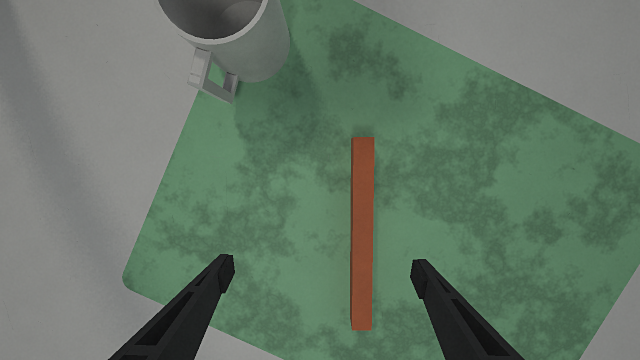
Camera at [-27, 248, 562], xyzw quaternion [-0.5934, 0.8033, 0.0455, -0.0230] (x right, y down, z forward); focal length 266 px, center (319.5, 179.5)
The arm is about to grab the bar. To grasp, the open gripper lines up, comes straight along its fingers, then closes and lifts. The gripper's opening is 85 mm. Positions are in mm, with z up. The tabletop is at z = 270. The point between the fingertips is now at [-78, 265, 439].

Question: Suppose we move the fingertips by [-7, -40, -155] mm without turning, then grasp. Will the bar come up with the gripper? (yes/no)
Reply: yes

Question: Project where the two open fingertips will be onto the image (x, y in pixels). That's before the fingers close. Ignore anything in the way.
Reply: [321, 198] and [402, 200]
